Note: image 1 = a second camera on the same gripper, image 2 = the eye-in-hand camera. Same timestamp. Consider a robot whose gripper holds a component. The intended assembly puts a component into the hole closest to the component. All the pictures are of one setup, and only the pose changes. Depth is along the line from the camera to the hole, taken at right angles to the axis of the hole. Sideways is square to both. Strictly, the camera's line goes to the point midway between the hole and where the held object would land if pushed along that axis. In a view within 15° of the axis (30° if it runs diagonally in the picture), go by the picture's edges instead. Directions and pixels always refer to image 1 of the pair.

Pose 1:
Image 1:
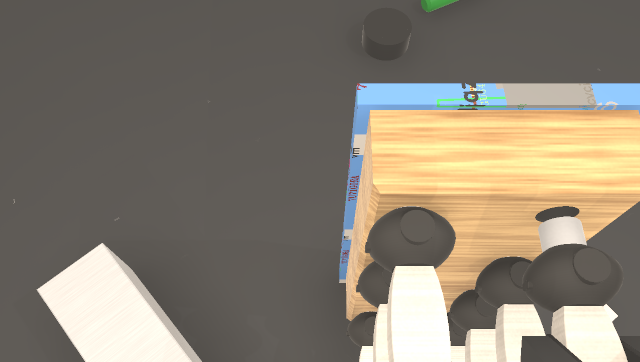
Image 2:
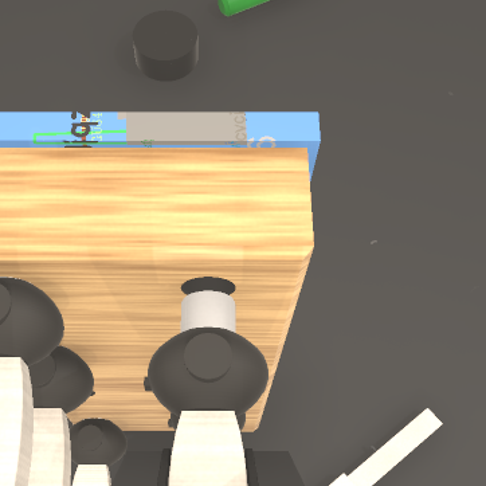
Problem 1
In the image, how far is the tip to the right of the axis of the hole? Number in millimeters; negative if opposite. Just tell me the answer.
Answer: 0.0

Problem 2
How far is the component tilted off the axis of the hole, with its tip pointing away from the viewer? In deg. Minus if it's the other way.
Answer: 2

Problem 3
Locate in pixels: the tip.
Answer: (559, 224)

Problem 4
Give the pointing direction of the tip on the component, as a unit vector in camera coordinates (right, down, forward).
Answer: [0.00, -0.90, 0.43]

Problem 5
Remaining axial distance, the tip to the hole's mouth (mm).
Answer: 3.1 mm

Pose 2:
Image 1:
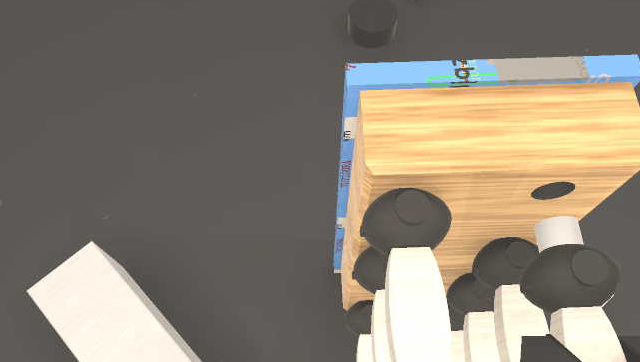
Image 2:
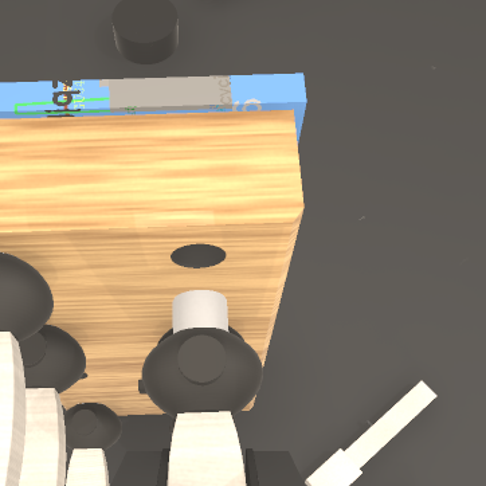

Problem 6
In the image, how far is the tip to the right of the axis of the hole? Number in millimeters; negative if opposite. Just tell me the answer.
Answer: -1.3

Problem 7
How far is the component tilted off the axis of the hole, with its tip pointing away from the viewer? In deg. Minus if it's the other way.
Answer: 0

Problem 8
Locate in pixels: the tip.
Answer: (555, 223)

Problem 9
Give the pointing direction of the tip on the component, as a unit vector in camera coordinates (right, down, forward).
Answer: [-0.04, -0.92, 0.39]

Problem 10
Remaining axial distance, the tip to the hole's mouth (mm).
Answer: 8.5 mm

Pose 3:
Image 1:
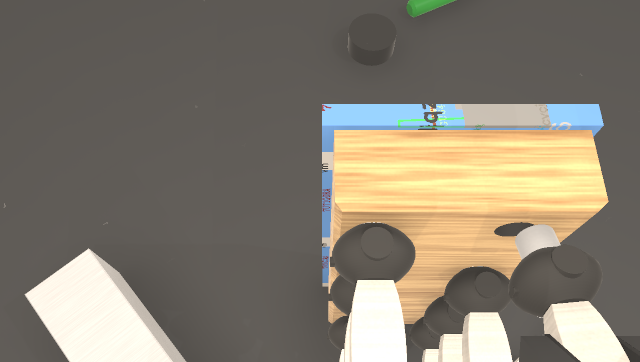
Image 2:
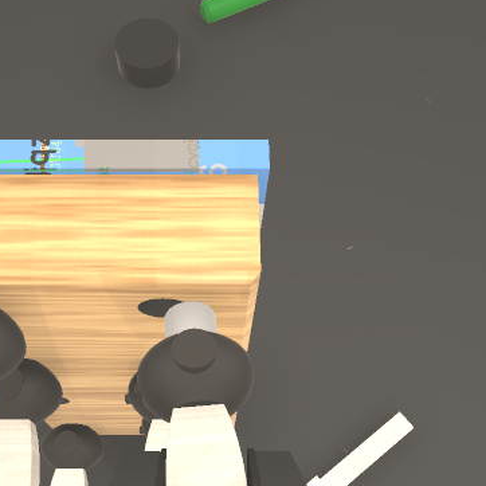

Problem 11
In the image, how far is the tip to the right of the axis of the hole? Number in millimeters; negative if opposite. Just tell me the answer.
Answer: 4.8

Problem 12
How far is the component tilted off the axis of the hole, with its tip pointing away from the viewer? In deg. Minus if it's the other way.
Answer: 12

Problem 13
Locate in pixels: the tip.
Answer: (533, 235)

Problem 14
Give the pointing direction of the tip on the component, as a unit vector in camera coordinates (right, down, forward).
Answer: [-0.09, -0.78, 0.62]

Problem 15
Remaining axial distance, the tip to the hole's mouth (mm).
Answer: 1.6 mm

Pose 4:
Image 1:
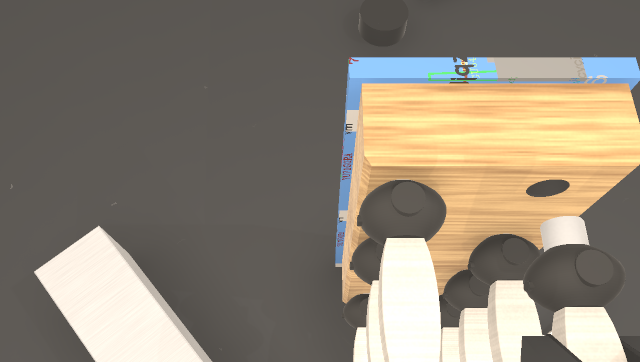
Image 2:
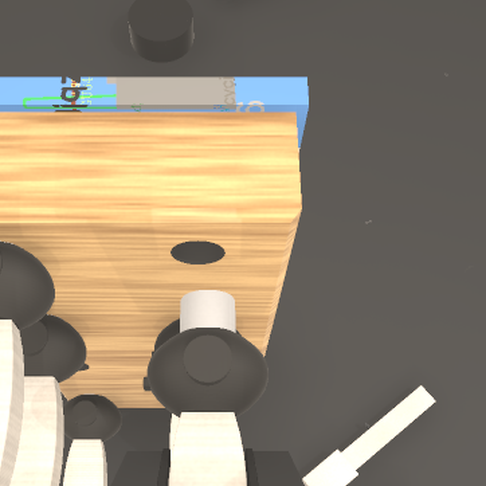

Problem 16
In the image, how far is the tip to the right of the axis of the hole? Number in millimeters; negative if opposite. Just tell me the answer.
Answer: 1.8

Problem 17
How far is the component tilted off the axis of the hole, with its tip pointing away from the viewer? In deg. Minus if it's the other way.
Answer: 0

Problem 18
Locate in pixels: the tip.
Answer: (561, 223)

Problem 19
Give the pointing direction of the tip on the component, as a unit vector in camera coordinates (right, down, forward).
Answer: [0.00, -0.92, 0.39]

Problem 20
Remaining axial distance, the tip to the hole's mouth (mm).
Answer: 10.5 mm
